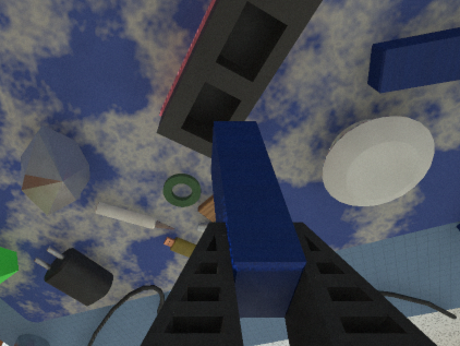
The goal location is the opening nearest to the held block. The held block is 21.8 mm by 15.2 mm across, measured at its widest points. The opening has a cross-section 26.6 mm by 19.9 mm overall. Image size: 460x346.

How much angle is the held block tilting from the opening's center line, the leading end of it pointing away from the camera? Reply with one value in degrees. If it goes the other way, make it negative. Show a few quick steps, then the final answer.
If it were straight, the held block would be seen about 28° from end-on
It's seen about 33° from end-on
Its rear end leans 33 - 28 = 5° away from the camera, so its leading end points towards the camera
So: -5
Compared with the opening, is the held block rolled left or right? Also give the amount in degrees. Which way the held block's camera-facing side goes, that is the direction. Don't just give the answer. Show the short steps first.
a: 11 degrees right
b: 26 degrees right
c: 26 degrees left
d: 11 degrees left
Across its leading end, its midline runs from x=214, y=146 to x=249, y=146
Matched to the opening, that would run from x=216, y=139 to x=246, y=152
So it's rolled about 26° left
So: c
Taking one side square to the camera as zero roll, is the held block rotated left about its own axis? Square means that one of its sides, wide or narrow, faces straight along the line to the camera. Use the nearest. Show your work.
Across its leading end, its midline runs from x=214, y=146 to x=249, y=146
Square to the camera, that would run from x=214, y=150 to x=249, y=142
So it's rolled about 15° right
So: no
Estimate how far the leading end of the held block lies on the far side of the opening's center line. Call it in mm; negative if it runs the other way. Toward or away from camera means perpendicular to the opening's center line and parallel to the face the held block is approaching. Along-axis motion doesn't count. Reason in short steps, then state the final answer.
Leading end at x=231, y=146, opening at x=210, y=114
Gap along the axis ≈ 41.7 mm
Pushed straight in, it lands at x=226, y=106
Its miss has a component of 6.9 px towards the camera
Scale that way ≈ 1.95 px/mm
Offset = 6.9 / 1.95 = 3.5 mm
So: -3.5
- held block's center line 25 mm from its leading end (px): x=240, y=188
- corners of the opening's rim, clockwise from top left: x=205, y=81, x=241, y=100, x=214, y=144, x=180, y=128
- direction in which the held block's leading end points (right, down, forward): [0.00, -0.64, 0.77]
